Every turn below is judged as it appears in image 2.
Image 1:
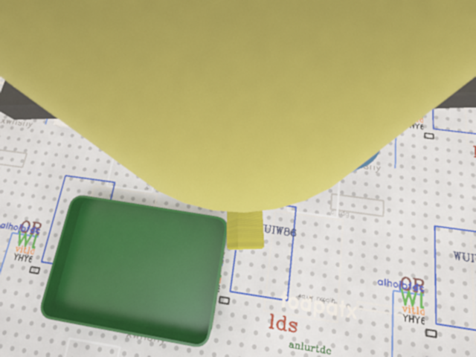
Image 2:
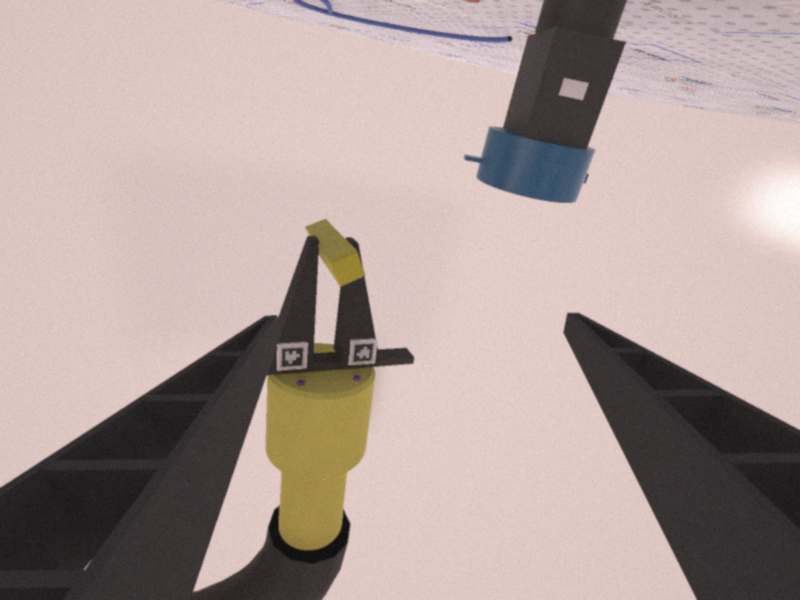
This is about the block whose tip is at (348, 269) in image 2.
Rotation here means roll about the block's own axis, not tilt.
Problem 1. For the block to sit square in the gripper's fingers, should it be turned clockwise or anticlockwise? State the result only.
clockwise
